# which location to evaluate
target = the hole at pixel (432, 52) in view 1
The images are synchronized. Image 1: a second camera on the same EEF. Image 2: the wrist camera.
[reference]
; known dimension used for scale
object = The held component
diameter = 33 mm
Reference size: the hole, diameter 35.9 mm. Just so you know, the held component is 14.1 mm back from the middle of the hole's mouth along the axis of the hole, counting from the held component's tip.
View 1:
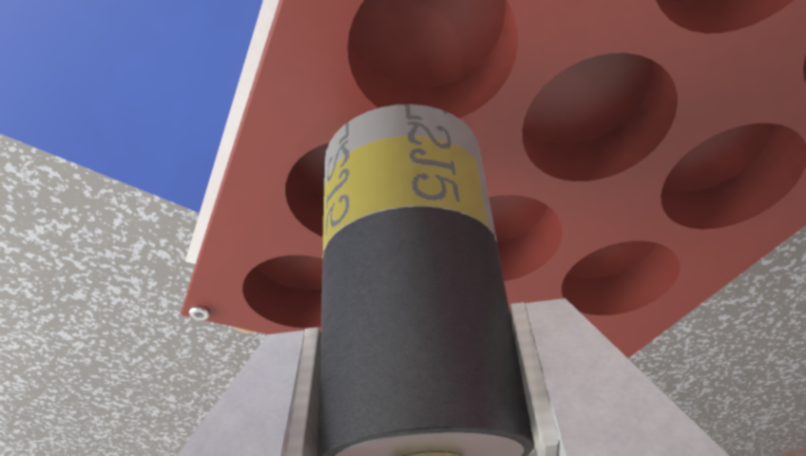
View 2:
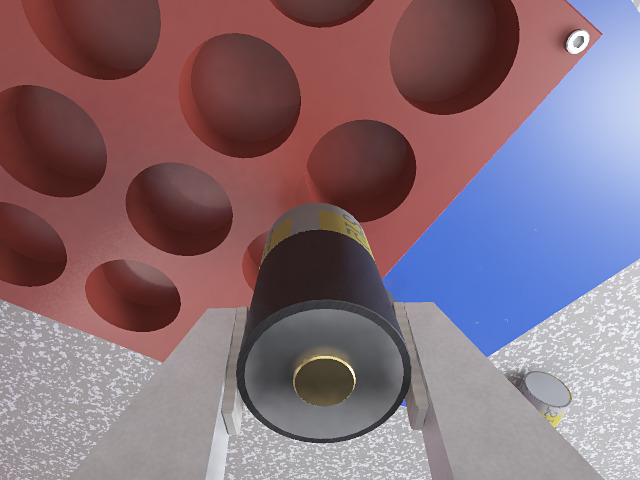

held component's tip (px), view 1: [402, 160]
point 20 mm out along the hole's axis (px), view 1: [440, 104]
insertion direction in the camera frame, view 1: [-0.03, -0.70, 0.71]
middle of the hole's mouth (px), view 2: [290, 268]
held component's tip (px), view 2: [316, 251]
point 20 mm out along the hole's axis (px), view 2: [289, 303]
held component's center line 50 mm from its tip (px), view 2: [322, 343]
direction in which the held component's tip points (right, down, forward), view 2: [-0.01, -0.36, 0.93]
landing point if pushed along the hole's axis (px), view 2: [315, 229]
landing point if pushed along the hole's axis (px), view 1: [400, 123]
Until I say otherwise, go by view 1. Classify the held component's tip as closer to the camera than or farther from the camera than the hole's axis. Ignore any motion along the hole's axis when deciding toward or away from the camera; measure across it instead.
farther
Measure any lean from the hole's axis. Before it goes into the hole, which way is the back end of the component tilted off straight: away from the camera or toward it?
The back end is tilted 10° away from the camera.
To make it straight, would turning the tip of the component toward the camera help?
No
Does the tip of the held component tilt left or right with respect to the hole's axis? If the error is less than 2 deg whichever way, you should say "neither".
neither
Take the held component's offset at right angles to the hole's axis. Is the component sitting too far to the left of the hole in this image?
Yes
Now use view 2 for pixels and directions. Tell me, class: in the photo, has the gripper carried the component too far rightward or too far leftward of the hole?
It has carried it too far rightward.
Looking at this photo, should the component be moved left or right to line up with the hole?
It should be moved left.
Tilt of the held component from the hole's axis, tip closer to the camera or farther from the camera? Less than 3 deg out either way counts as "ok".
farther
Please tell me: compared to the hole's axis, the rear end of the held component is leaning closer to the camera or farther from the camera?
closer
